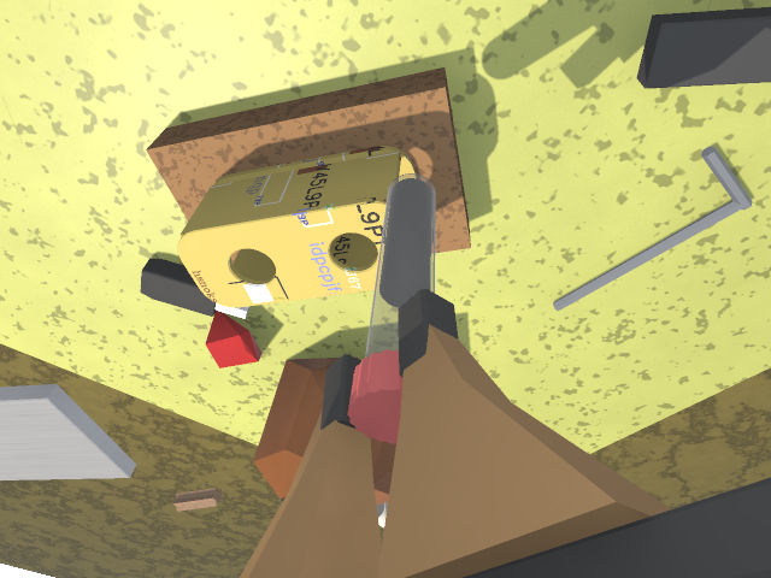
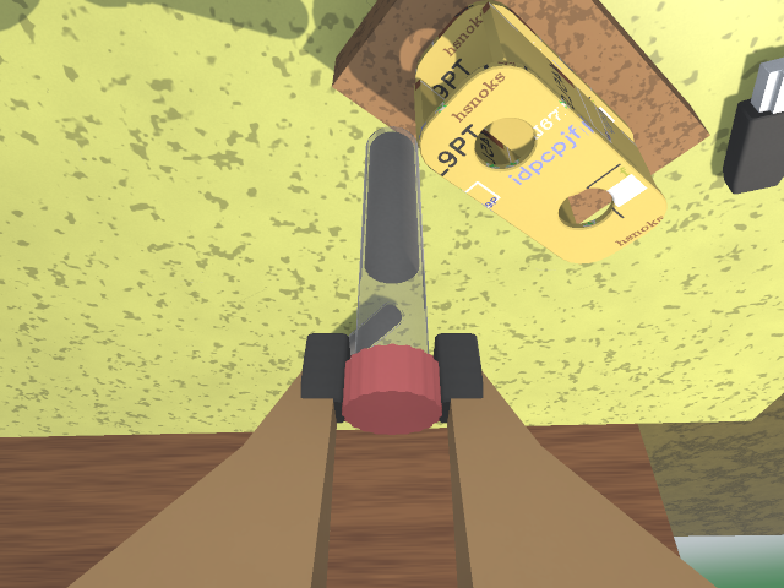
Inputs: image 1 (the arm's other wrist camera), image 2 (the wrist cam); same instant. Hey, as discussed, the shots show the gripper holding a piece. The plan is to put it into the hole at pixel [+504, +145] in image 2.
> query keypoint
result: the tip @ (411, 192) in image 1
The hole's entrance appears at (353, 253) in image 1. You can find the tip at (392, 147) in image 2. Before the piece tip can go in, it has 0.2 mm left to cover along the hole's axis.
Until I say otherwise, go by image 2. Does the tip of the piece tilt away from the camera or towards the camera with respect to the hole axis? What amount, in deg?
0 degrees

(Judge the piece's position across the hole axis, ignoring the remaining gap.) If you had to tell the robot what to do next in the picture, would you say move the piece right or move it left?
I'd say move it right.

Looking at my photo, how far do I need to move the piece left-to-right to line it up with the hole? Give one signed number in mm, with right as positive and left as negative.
+28.8 mm

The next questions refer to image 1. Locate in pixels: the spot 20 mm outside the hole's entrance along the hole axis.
(345, 296)

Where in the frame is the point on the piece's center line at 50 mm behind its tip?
(402, 317)

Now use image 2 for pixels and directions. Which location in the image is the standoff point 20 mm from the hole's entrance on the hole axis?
(516, 197)

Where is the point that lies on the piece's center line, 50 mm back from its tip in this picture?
(392, 298)

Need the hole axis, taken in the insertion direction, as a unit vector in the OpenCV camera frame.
[0.00, -0.78, 0.62]

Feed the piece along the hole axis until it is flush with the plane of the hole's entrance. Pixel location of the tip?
(392, 146)

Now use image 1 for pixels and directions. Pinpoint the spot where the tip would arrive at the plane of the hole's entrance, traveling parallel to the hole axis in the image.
(411, 192)
